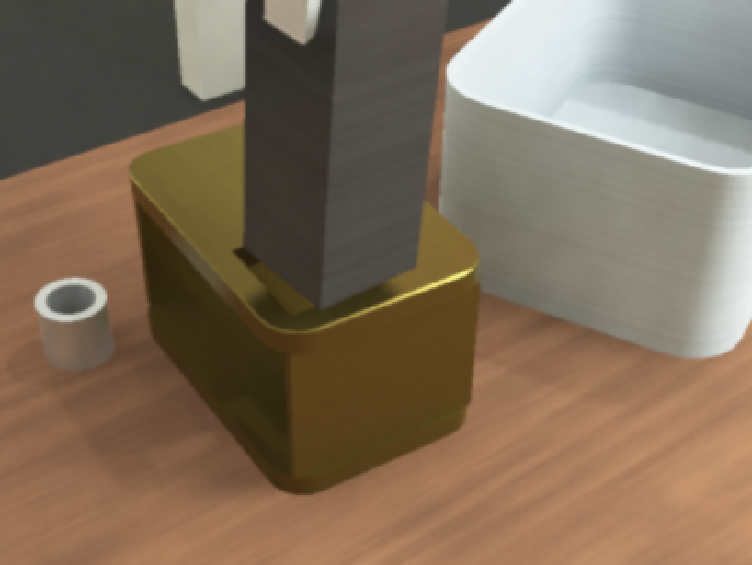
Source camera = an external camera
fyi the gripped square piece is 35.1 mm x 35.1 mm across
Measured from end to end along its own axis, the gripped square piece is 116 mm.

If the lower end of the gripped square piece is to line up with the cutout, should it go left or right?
Left
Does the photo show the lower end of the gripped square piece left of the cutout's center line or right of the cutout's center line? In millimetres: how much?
4.5 mm right
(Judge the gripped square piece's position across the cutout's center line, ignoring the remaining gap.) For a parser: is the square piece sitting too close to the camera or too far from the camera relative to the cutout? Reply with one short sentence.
It is too close to the camera.
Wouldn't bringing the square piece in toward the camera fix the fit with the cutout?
No
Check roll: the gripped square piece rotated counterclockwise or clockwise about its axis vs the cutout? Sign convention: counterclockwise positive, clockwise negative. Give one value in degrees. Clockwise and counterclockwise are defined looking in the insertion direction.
+8
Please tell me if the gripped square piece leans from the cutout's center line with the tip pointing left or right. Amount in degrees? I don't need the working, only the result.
4 degrees left
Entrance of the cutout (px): (314, 263)
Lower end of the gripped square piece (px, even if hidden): (329, 260)
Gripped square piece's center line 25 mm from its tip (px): (334, 186)
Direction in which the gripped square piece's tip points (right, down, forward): [-0.12, 0.72, 0.68]
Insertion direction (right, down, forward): [-0.06, 0.72, 0.69]
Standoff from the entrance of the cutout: 6.9 mm
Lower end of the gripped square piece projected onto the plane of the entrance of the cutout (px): (330, 279)
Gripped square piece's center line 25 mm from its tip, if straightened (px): (328, 186)
